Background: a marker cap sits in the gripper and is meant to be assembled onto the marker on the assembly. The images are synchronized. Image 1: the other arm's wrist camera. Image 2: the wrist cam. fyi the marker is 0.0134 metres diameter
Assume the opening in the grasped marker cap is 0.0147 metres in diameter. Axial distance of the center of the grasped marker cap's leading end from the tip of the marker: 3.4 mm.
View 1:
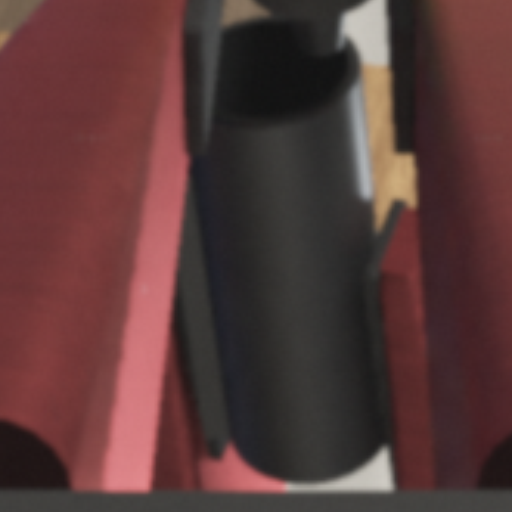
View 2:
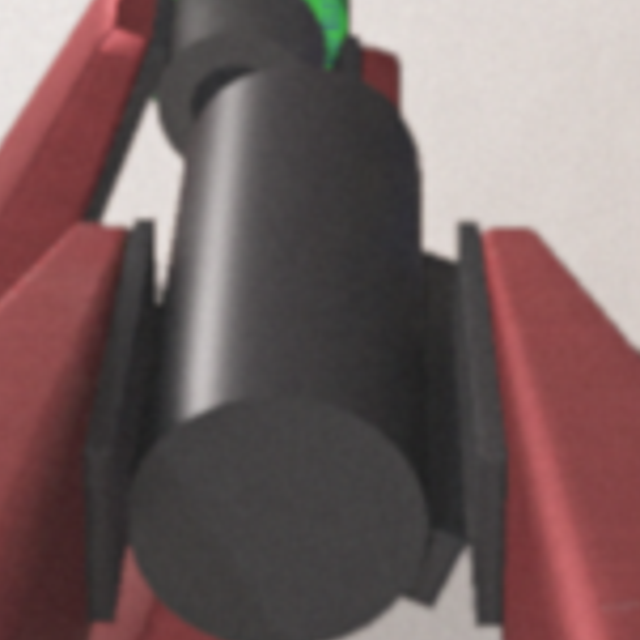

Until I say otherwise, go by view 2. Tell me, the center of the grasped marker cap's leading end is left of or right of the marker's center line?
right
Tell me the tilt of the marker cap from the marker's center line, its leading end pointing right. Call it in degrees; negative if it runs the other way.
1
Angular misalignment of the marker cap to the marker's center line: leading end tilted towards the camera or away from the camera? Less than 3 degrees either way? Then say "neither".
neither
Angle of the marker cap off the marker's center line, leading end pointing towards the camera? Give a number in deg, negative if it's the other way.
0
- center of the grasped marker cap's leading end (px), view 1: (268,66)
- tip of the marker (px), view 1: (320,43)
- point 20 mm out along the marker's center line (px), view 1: (335,214)
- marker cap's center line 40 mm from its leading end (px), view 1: (307,387)
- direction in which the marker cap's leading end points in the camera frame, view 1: [-0.08, -0.87, -0.48]
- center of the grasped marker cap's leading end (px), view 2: (303,173)
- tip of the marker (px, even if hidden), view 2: (232,147)
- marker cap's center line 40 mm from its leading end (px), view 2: (279,482)
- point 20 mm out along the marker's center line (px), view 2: (219,281)
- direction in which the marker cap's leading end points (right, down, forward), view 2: [0.03, -0.44, 0.90]
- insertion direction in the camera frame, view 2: [0.01, -0.44, 0.90]
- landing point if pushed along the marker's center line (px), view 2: (304,152)
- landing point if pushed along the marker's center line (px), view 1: (265,36)
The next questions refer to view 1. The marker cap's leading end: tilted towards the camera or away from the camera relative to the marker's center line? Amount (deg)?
0 degrees
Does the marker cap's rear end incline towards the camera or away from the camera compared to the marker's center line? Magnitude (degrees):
0 degrees
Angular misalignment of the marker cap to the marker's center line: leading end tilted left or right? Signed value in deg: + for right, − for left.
-1
